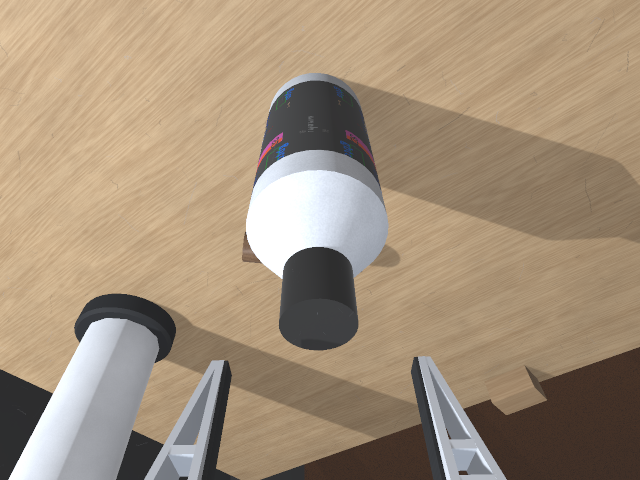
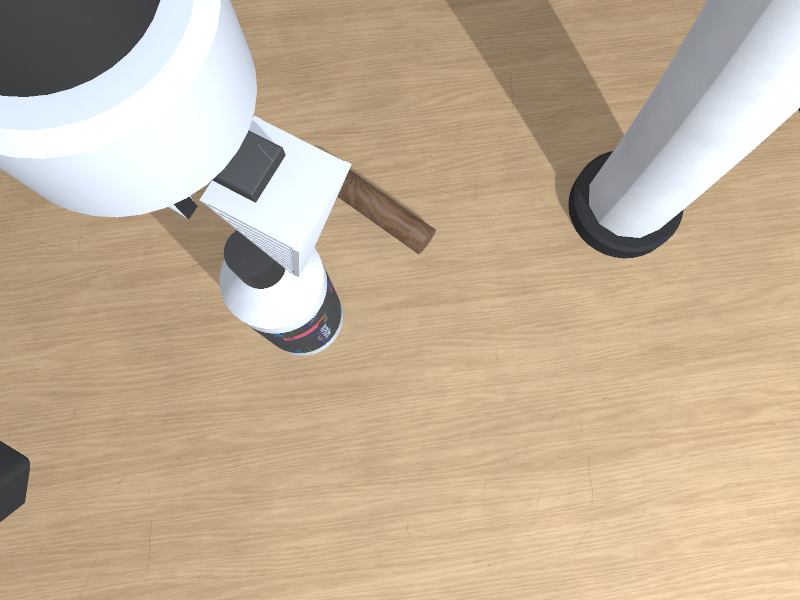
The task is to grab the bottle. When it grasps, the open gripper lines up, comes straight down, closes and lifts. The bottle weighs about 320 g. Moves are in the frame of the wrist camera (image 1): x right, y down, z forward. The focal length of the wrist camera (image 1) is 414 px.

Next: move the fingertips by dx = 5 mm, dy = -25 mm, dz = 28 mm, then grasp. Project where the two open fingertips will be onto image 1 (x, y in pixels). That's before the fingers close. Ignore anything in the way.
[259, 282] and [409, 280]

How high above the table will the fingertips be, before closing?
156 mm

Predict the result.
It's held firmly, and lifts cleanly.

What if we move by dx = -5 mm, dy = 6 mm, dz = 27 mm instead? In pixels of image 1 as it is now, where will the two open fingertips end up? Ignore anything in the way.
[231, 360] and [383, 357]

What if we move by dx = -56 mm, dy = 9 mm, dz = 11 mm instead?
[77, 384] and [245, 380]

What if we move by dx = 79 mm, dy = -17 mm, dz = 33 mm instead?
[444, 300] and [590, 298]

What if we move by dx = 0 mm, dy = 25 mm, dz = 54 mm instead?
[255, 386] and [385, 383]
